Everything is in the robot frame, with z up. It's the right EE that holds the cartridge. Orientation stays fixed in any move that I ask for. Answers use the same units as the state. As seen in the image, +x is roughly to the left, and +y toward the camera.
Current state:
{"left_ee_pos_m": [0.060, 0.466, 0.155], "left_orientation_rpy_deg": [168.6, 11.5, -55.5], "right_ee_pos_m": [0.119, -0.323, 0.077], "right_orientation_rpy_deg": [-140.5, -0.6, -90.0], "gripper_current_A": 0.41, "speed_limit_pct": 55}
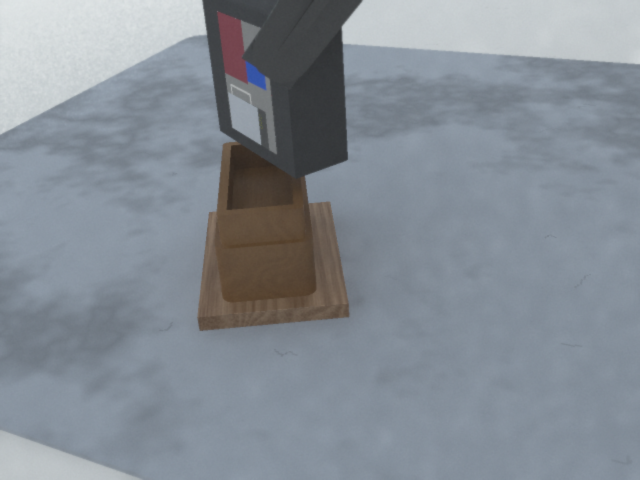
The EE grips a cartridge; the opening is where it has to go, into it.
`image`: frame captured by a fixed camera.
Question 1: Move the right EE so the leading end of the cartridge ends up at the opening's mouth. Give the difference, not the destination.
[0.008, 0.004, -0.007]

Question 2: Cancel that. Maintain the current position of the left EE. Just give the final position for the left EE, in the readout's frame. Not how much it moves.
[0.060, 0.466, 0.155]
